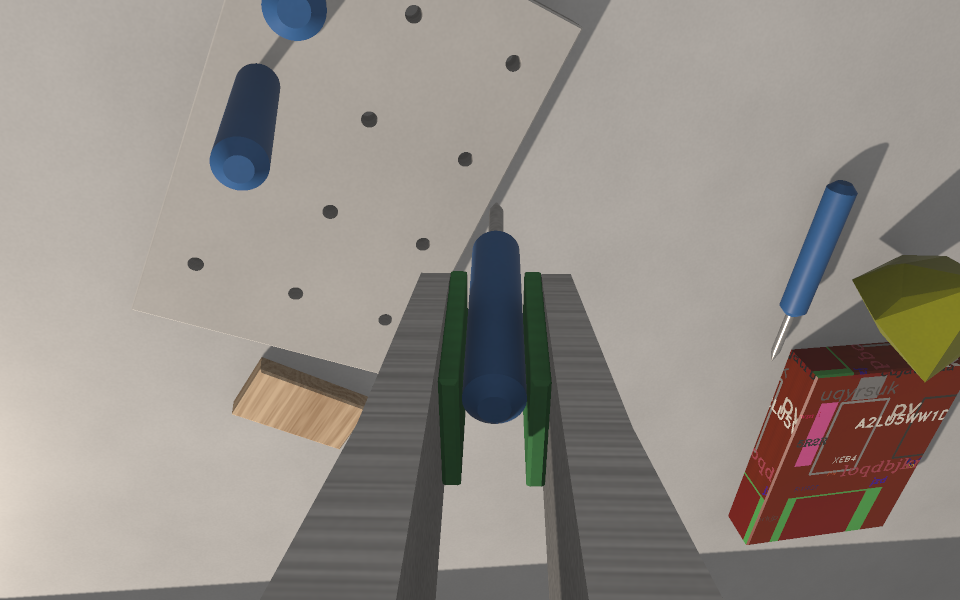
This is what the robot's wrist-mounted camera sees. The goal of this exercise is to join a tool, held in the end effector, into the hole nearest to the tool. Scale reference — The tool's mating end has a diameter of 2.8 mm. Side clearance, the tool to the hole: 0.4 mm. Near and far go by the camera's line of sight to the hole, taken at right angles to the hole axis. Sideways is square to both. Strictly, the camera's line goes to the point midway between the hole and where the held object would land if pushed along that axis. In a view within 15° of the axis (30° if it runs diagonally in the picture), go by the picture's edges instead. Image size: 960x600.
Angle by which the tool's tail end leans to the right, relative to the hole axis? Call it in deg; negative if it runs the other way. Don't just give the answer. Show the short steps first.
Tip at (496, 203)
50 mm back along its center line: (494, 351)
If it were straight, that would be at (573, 353)
The difference has a component of 68.5 px to the left
At about 7.12 px/mm, that's 68.5 / 7.12 = 9.6 mm
Its tail end leans asin(9.6 / 50) = 11° that way, so its tip points to the right
Answer: -11

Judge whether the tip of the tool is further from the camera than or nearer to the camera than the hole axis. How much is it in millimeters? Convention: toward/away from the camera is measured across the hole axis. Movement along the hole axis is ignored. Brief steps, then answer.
Tip at (496, 203), hole at (465, 159)
Gap along the axis ≈ 22.8 mm
Pushed straight in, it lands at (474, 160)
Its miss has a component of 5.2 px further from the camera
Scale that way ≈ 4.09 px/mm
Offset = 5.2 / 4.09 = 1.3 mm
Answer: Further, 1.3 mm

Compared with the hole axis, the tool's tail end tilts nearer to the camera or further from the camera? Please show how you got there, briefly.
Tip at (496, 203)
50 mm back along its center line: (494, 351)
If it were straight, that would be at (573, 353)
The difference has a component of 30.2 px nearer to the camera
At about 5.43 px/mm, that's 30.2 / 5.43 = 5.6 mm
Its tail end leans asin(5.6 / 50) = 6° that way, so its tip points further from the camera
Answer: Nearer

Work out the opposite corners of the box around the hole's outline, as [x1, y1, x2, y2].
[457, 151, 473, 166]

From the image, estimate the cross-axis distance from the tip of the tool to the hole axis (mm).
2.2 mm
